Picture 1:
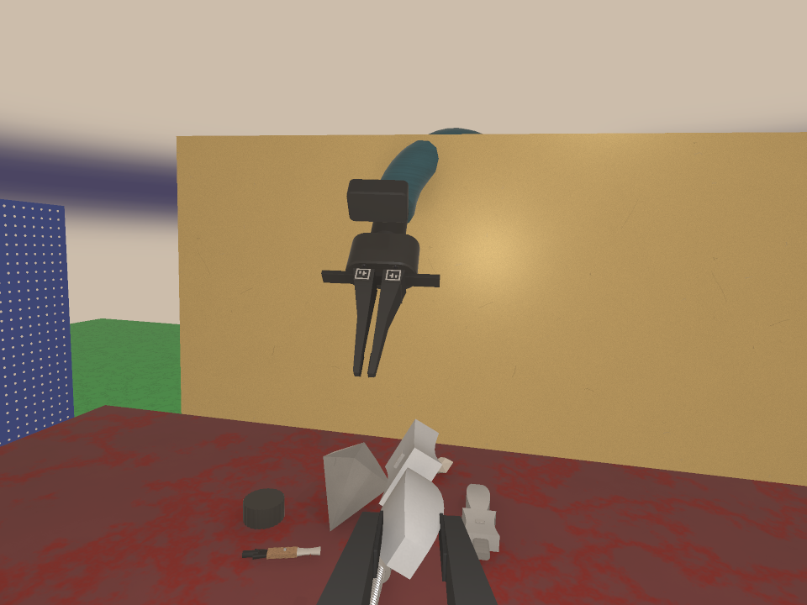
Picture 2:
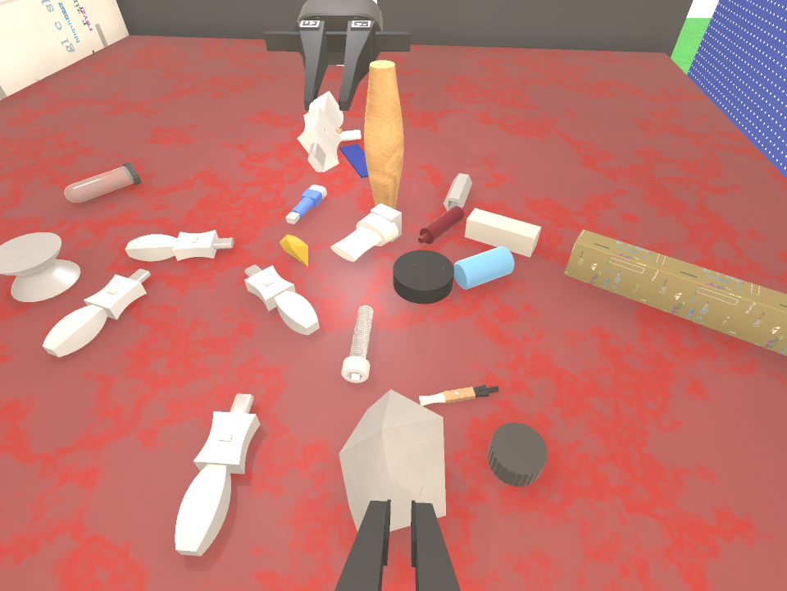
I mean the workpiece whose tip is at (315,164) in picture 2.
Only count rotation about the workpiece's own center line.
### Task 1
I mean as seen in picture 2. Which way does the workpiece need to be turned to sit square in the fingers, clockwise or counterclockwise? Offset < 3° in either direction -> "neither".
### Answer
Clockwise
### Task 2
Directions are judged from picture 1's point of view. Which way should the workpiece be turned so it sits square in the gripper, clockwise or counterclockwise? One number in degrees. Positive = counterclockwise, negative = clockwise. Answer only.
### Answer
30
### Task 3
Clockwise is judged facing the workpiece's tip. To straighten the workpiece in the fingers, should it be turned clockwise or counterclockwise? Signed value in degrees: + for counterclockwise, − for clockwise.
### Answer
-30
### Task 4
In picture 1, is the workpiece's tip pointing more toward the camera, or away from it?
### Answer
Away
